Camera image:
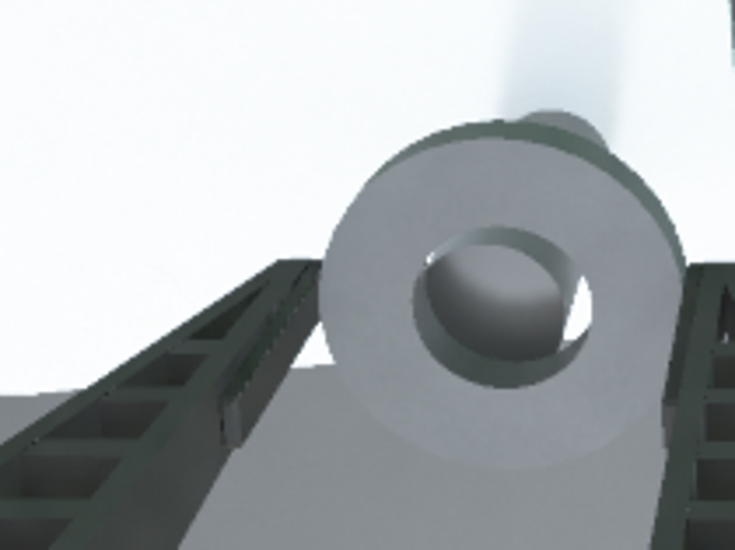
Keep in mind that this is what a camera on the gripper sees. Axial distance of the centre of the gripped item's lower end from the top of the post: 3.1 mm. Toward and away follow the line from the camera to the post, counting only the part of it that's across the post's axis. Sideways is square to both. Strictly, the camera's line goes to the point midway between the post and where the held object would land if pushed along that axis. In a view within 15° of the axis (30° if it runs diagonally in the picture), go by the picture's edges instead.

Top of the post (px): (486, 318)
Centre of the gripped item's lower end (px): (512, 283)
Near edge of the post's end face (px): (515, 250)
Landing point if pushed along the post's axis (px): (518, 270)
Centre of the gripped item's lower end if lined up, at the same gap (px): (480, 333)

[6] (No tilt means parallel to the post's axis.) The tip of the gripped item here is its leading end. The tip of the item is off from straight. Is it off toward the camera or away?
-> toward

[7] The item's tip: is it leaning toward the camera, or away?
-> toward

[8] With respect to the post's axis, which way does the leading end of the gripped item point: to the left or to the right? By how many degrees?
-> 0°

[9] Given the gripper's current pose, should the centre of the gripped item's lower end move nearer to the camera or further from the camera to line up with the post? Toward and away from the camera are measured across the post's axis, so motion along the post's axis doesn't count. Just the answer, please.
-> Further

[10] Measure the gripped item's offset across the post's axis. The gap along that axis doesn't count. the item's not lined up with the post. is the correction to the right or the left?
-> to the left
